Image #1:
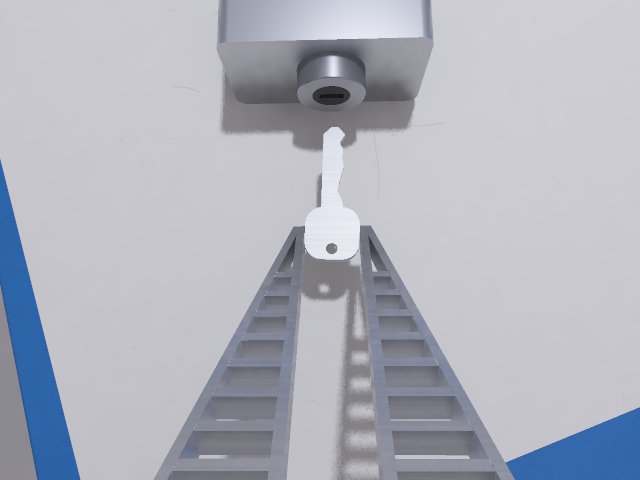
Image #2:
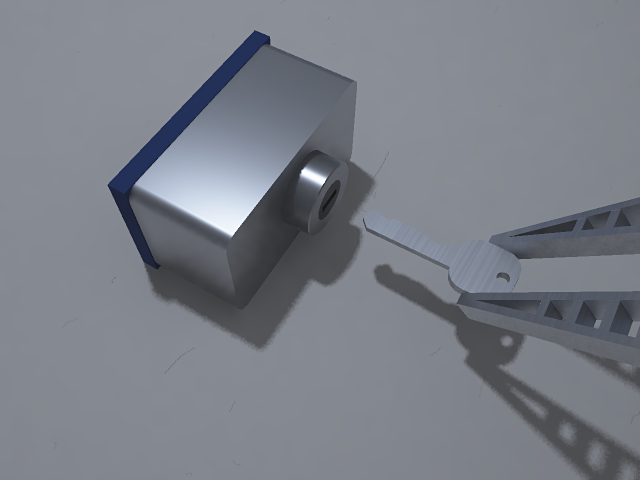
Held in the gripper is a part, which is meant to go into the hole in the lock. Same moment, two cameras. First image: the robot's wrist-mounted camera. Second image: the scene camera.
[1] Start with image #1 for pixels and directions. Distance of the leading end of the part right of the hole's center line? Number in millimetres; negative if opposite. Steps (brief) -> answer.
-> Leading end at (334, 128), hole at (331, 95)
Gap along the axis ≈ 12.5 mm
Pushed straight in, it lands at (334, 97)
Its miss has a component of 3.2 px right
Scale that way ≈ 2.65 px/mm
Offset = 3.2 / 2.65 = 1.2 mm
Final answer: 1.2

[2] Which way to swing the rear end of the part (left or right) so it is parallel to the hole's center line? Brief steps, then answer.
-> Leading end at (334, 128)
50 mm back along its center line: (331, 258)
If it were straight, that would be at (336, 260)
The difference has a component of 4.9 px left
At about 2.87 px/mm, that's 4.9 / 2.87 = 1.7 mm
Its rear end leans asin(1.7 / 50) = 2° that way, so its leading end points right
Final answer: right

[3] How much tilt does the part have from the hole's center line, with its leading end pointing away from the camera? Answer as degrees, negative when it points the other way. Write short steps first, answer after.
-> If it were straight, the part would be seen about 65° from end-on
It's seen about 61° from end-on
Its rear end leans 65 - 61 = 4° toward the camera, so its leading end points away from the camera
Final answer: 4

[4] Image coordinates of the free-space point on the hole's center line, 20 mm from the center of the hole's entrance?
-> (331, 145)

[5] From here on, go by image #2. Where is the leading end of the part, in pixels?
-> (364, 216)

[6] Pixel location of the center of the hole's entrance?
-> (329, 199)

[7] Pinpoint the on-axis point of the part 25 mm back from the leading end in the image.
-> (435, 249)

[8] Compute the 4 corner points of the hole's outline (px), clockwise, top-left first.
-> (336, 187), (336, 192), (322, 212), (322, 207)

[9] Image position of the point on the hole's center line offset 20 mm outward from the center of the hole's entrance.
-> (384, 226)

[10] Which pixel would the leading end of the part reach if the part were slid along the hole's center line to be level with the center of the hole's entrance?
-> (331, 200)
